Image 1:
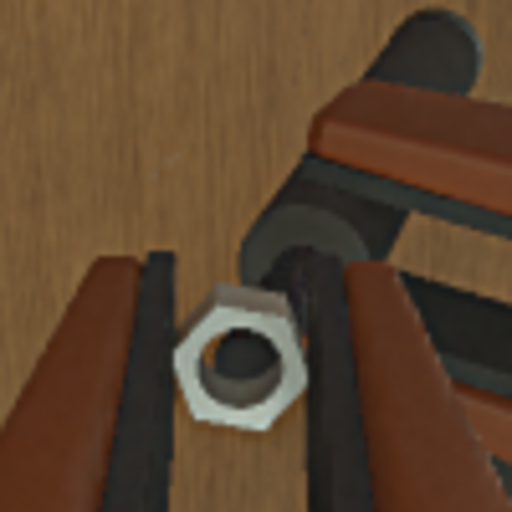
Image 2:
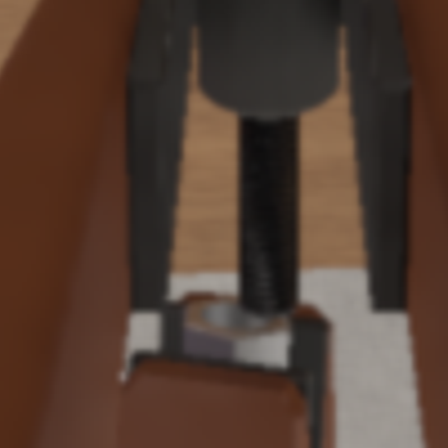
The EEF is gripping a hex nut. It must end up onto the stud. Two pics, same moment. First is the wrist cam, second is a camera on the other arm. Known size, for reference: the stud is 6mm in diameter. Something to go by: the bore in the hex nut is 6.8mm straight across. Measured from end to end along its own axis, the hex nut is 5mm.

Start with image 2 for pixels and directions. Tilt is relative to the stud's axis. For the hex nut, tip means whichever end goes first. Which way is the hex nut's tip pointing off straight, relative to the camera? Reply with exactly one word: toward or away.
away

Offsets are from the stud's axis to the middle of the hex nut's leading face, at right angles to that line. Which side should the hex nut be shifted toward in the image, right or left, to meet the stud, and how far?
Right, 3.0 mm

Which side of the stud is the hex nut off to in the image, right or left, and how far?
Left, 3.0 mm

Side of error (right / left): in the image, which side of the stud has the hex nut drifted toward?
Left
